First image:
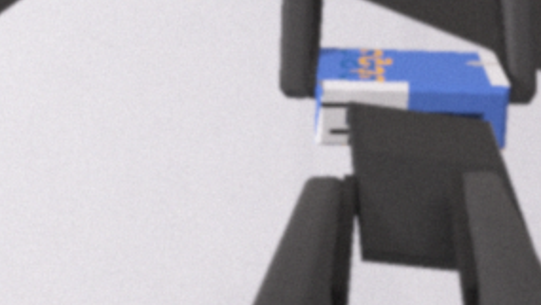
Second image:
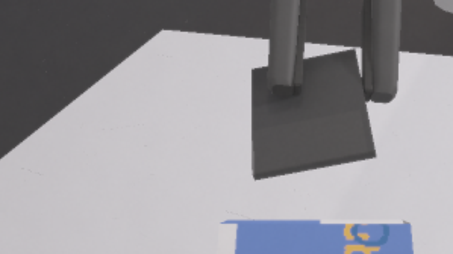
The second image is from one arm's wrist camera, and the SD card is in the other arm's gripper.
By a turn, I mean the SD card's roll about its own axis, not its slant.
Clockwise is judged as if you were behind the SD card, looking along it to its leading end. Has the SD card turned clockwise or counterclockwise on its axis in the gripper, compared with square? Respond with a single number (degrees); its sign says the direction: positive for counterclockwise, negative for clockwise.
-16
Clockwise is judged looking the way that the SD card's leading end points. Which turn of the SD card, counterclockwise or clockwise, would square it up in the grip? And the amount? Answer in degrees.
counterclockwise, 16°
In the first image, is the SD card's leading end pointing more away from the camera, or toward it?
away
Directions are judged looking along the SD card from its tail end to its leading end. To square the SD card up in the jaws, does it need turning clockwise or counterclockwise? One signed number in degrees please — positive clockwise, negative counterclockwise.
-16
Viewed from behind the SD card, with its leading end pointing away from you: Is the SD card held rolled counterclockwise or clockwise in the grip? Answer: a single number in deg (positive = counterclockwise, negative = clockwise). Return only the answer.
-16
